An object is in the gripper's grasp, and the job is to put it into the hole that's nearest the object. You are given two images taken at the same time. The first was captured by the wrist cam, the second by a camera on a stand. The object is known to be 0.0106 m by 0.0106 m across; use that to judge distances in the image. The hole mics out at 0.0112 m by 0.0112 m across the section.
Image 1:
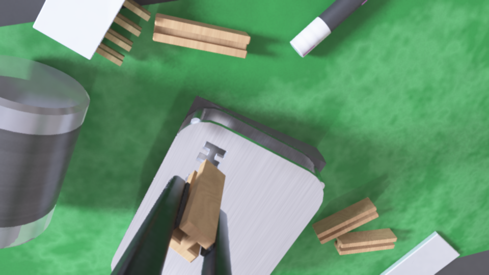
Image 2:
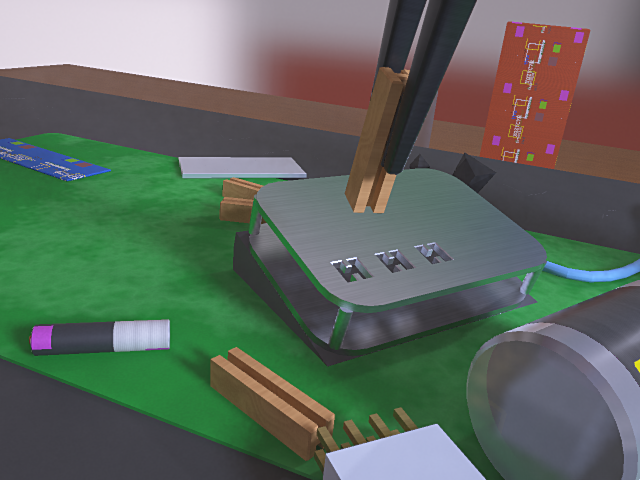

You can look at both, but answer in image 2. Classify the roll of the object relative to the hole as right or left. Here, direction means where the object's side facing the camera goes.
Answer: left
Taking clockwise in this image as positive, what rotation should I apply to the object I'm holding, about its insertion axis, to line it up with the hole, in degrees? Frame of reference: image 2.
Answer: -15.3°
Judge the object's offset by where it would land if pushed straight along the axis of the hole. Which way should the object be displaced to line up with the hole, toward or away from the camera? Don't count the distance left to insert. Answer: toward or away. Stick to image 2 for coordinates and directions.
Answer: away
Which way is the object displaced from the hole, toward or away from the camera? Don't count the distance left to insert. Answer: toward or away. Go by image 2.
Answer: toward
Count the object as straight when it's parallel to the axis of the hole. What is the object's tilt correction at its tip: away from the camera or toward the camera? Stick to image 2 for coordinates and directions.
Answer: The tip needs 2.3° toward the camera.
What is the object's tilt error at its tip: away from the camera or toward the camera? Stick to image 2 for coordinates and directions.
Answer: The tip is off by 2.3° away from the camera.
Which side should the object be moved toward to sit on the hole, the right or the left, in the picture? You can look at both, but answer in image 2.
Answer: right
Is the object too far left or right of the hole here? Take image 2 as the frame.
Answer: left
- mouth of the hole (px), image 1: (211, 156)
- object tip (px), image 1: (207, 175)
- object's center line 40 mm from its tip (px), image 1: (191, 233)
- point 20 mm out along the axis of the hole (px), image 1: (207, 175)
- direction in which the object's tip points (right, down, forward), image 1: [0.02, -0.34, 0.94]
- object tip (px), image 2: (363, 204)
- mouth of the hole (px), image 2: (352, 269)
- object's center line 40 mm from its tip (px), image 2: (398, 90)
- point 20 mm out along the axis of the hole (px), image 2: (366, 225)
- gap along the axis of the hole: 30.2 mm
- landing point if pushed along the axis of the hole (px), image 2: (342, 274)
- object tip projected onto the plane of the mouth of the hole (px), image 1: (214, 145)
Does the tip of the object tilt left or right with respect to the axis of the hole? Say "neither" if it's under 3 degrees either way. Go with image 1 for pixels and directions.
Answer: neither
